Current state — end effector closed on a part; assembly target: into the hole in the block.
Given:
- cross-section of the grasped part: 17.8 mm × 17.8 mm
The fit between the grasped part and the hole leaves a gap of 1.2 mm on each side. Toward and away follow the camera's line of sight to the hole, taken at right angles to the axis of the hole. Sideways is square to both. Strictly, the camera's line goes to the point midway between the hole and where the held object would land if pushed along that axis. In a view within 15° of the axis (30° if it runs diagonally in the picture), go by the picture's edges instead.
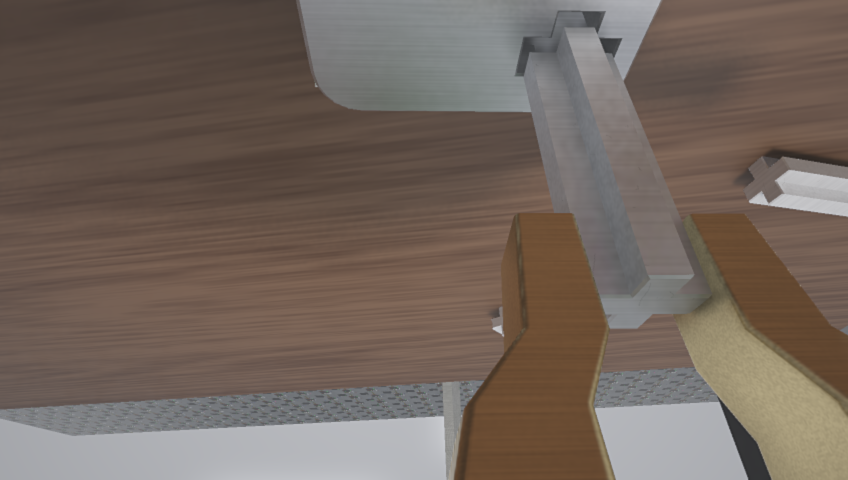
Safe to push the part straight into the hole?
Yes. It's lined up and straight, so slide it straight in.
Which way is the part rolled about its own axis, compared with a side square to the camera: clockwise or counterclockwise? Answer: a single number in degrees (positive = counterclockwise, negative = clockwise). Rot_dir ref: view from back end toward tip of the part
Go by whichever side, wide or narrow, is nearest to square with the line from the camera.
-30.1
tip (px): [566, 64]
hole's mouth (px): [566, 58]
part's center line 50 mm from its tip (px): [627, 257]
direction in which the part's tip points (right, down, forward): [-0.02, -0.83, 0.55]
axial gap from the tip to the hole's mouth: 1.4 mm
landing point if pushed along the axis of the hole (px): [564, 60]
